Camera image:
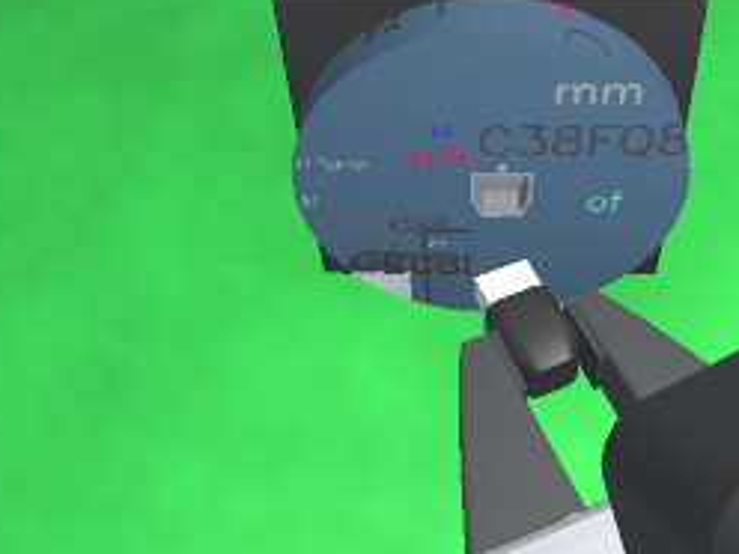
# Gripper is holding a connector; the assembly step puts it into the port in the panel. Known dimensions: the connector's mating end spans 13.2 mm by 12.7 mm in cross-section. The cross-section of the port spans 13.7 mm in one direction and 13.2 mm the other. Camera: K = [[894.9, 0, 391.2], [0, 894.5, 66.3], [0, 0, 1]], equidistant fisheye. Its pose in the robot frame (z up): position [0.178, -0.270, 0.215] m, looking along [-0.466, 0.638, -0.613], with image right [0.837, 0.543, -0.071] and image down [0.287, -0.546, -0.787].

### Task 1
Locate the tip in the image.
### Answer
(500, 285)

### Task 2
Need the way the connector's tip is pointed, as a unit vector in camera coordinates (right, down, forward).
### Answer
[-0.33, -0.56, 0.76]

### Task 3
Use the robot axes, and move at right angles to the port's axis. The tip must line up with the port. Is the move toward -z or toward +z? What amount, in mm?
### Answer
+z, 3.5 mm

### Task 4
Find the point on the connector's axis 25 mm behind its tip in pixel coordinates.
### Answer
(547, 367)

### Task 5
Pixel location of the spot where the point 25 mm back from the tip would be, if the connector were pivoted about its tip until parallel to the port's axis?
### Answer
(500, 375)

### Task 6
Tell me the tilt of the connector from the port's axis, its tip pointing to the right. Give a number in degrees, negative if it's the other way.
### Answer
-24

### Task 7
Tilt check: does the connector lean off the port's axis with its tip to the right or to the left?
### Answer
Left

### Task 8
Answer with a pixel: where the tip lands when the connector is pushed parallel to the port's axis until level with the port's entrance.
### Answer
(500, 204)

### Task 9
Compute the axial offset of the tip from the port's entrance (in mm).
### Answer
25.7 mm

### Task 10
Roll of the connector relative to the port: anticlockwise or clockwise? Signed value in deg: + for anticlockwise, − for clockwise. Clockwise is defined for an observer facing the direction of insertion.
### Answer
1

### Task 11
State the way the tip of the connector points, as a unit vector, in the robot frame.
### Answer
[-0.79, 0.61, 0.00]

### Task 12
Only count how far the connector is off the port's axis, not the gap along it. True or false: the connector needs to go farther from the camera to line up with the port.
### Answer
False

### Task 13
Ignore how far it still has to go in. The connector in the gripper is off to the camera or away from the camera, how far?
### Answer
Away from the camera, 3.5 mm.

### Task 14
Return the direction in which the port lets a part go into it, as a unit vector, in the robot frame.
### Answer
[-0.47, 0.88, 0.00]

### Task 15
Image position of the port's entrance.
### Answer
(501, 195)
